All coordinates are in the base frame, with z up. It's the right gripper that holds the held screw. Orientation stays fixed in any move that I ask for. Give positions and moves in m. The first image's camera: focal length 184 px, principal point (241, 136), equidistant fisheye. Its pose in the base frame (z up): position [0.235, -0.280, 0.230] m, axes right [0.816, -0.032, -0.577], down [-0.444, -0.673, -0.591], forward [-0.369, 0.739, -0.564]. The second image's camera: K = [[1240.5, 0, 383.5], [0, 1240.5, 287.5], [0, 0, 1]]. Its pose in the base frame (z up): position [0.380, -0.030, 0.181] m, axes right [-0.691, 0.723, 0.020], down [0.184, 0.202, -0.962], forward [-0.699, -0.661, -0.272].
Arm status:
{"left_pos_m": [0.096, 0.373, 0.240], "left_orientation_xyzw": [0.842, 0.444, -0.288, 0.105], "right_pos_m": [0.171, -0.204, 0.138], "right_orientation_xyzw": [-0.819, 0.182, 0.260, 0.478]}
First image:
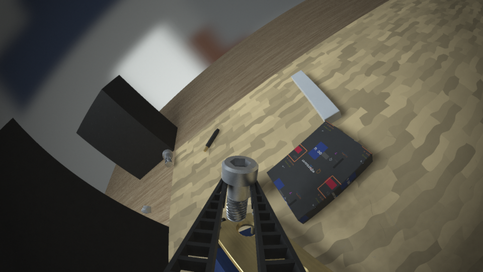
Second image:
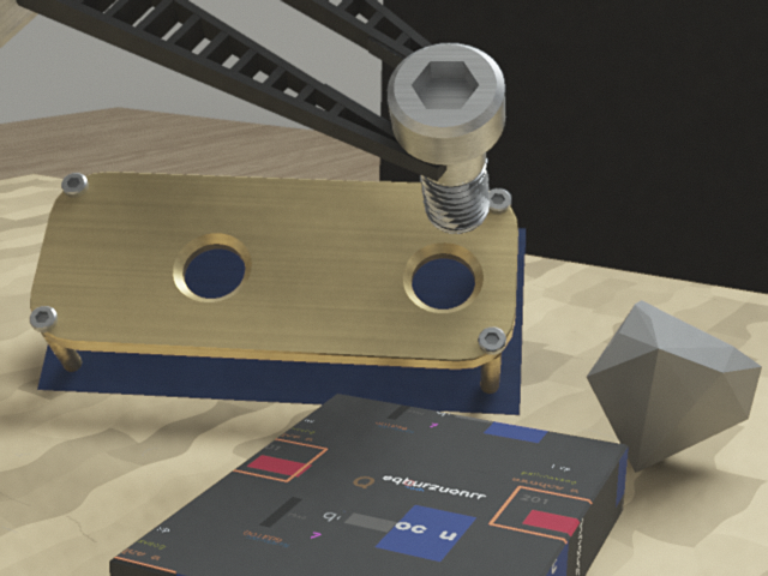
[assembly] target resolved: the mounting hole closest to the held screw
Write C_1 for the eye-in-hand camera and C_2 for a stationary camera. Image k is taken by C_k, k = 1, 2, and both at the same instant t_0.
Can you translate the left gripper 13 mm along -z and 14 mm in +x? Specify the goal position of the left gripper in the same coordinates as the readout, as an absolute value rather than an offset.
[0.110, 0.373, 0.227]
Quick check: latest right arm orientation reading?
[-0.819, 0.182, 0.260, 0.478]
